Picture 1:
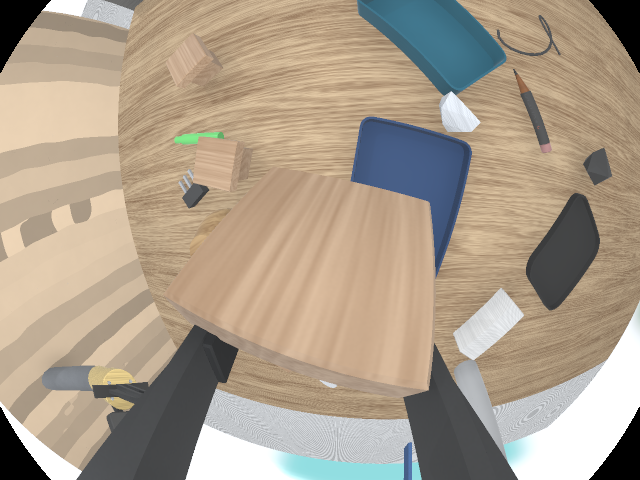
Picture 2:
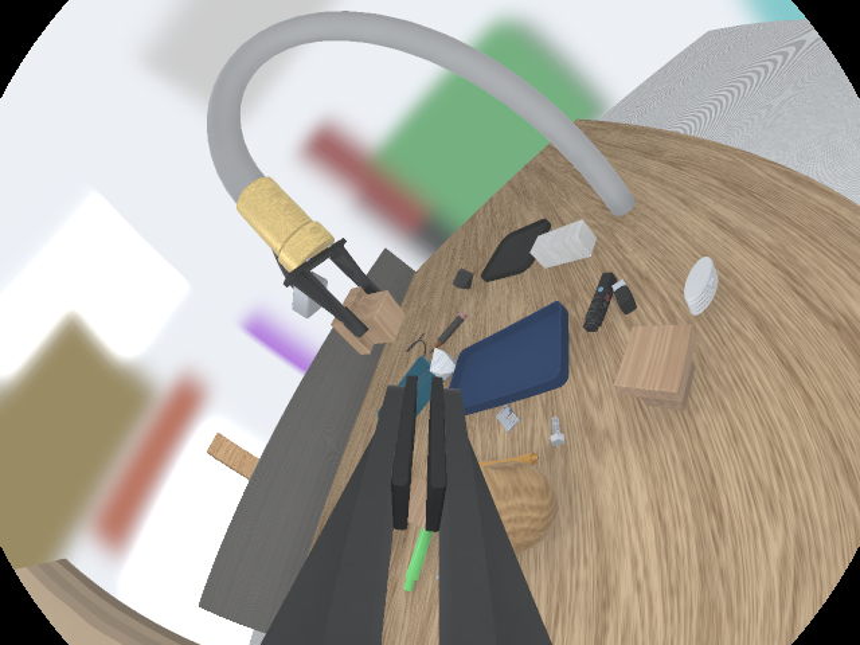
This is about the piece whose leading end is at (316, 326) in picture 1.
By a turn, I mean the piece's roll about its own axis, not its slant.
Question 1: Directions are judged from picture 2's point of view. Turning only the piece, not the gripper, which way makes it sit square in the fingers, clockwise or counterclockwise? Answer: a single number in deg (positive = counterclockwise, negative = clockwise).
-16
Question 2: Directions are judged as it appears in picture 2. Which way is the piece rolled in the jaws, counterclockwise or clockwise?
Counterclockwise
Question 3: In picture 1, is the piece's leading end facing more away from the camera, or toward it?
Away
